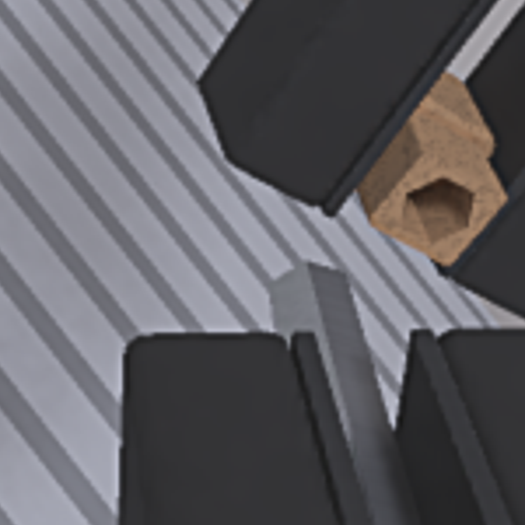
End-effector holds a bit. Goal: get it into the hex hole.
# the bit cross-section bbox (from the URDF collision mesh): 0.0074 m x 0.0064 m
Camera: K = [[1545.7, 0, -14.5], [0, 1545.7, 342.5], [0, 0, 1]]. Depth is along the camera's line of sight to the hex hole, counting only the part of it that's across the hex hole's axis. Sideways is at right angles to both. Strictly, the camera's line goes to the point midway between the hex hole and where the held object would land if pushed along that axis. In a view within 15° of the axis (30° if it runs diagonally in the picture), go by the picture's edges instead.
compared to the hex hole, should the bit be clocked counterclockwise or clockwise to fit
clockwise
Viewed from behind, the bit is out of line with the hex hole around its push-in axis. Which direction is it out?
Counterclockwise
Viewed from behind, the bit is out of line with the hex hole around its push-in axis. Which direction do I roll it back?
Clockwise
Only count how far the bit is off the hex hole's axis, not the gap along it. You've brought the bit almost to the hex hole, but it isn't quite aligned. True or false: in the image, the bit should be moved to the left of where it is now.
False
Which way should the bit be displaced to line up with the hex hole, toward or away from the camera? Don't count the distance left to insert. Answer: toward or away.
away
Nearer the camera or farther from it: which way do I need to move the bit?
Farther from it.
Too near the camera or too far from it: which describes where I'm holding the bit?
Too near the camera.
